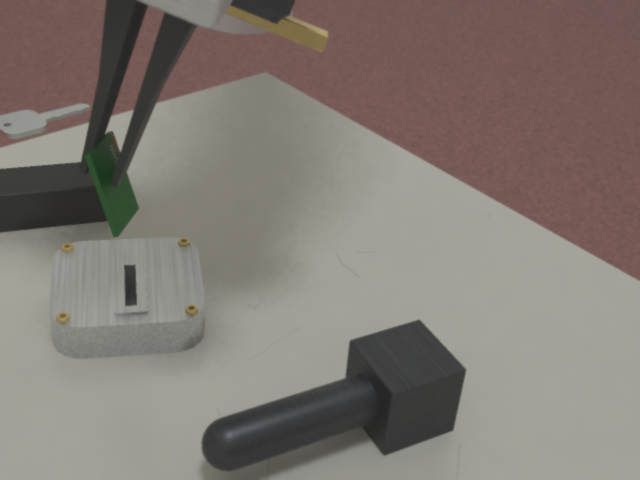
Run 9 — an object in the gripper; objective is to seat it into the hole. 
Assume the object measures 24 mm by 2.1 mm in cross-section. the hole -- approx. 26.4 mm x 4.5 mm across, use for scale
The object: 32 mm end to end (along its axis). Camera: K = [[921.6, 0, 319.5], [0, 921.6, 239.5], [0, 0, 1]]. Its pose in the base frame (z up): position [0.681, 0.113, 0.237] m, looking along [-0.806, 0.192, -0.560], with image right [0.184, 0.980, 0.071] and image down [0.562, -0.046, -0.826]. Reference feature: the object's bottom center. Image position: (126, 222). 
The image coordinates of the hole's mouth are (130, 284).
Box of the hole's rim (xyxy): [124, 264, 137, 306]
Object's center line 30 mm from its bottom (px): (100, 147)
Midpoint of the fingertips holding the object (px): (102, 174)
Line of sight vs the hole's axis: 53.0°
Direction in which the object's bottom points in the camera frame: [0.22, 0.88, 0.41]
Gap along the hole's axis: 29.5 mm
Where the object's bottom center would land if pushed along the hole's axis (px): (130, 286)
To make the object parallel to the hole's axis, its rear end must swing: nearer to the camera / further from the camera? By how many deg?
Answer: Nearer, 12.5°
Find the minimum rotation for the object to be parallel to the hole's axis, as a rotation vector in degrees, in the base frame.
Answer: [-15, 12, 0]
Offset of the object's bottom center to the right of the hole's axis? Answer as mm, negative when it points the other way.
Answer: -0.1
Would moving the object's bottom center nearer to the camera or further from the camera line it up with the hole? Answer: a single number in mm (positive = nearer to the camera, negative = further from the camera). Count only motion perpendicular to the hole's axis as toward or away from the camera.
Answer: -1.0
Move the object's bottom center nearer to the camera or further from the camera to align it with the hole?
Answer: Further
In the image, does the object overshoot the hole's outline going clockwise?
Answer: Yes.
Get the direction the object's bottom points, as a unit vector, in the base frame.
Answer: [0.21, 0.26, -0.94]
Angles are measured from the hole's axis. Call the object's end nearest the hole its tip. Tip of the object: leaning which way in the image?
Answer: Right
